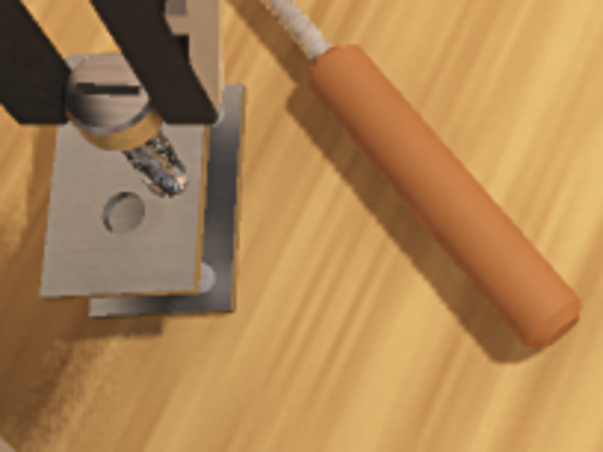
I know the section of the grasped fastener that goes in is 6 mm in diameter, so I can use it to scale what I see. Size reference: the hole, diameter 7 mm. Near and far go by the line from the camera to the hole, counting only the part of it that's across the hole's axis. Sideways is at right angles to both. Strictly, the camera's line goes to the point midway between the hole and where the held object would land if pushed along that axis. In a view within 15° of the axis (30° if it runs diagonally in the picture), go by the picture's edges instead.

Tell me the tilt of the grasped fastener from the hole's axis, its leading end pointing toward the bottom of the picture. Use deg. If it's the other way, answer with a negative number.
+9
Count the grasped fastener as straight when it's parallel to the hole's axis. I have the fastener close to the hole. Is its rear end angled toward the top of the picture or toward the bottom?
Top
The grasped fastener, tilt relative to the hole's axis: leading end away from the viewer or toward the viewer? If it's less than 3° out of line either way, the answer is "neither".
Away
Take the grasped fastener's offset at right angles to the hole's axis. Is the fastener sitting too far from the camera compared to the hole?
No
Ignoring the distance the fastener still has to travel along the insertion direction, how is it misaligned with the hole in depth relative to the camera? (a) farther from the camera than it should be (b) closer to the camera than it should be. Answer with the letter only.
b
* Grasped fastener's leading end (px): (168, 180)
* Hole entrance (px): (123, 212)
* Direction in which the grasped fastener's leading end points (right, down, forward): [-0.02, 0.36, 0.93]
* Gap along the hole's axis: 10 mm
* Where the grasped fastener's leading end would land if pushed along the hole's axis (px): (196, 201)
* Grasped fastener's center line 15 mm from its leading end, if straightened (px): (119, 143)
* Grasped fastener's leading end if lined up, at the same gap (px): (90, 192)
